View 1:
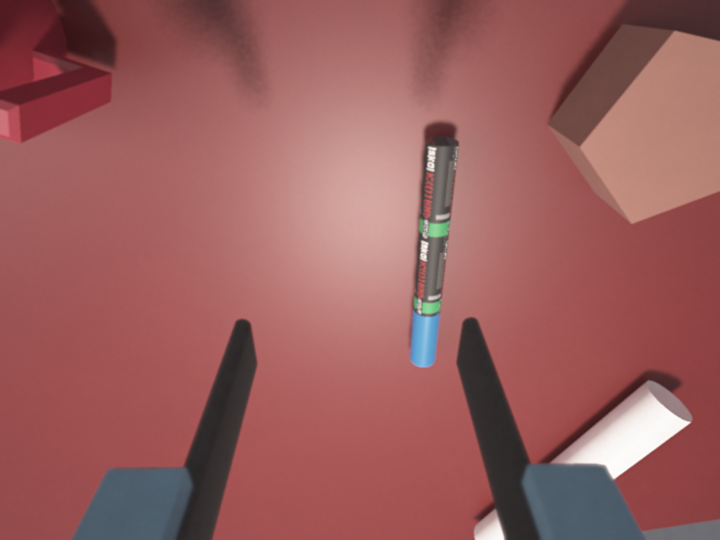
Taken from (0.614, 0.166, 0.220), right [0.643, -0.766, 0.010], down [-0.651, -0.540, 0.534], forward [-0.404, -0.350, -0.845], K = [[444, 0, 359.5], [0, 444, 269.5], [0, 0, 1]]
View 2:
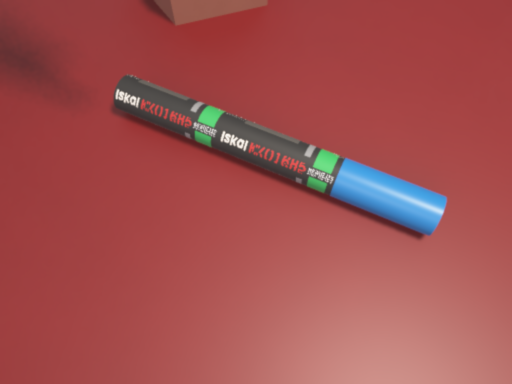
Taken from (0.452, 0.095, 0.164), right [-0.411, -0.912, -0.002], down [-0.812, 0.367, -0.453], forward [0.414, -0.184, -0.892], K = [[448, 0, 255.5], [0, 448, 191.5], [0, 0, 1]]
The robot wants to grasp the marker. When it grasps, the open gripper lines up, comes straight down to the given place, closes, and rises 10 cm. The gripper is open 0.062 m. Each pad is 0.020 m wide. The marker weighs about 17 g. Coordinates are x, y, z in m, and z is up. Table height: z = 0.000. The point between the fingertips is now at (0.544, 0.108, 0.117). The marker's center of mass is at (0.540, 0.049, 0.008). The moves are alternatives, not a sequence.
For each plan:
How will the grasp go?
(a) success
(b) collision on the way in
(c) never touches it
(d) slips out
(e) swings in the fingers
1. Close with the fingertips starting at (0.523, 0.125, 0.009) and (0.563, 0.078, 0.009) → b
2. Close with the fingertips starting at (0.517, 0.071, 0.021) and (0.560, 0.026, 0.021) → c
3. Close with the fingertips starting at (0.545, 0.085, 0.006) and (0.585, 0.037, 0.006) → a
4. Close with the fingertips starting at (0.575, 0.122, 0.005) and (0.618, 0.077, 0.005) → a
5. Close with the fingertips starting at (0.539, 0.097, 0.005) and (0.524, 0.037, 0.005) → b
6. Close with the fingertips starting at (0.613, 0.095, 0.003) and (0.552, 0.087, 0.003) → d
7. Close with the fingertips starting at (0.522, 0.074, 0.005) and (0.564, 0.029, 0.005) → a
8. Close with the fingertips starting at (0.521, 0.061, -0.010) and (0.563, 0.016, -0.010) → b
